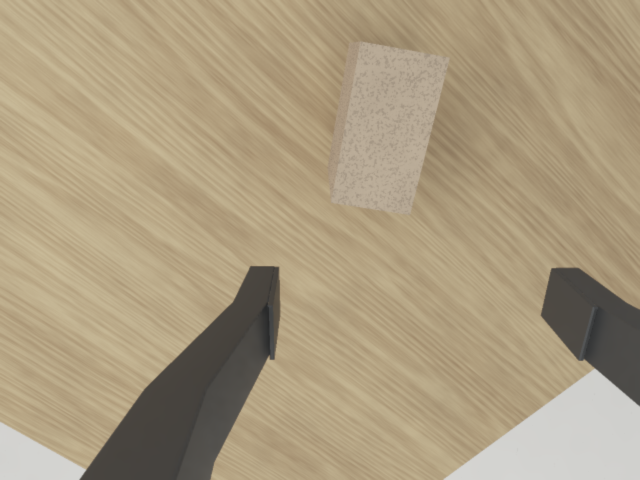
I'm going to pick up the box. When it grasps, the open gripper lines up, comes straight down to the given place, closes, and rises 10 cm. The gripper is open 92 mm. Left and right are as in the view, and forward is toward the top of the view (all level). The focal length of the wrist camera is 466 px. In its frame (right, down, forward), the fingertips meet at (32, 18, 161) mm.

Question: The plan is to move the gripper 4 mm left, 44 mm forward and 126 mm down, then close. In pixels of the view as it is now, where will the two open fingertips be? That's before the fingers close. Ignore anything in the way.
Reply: (286, 112) and (450, 114)

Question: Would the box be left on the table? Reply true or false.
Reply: false

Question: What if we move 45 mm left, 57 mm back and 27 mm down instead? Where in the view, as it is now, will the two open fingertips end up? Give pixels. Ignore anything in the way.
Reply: (186, 375) and (393, 376)

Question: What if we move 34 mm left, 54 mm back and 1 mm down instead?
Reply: (198, 413) and (433, 413)
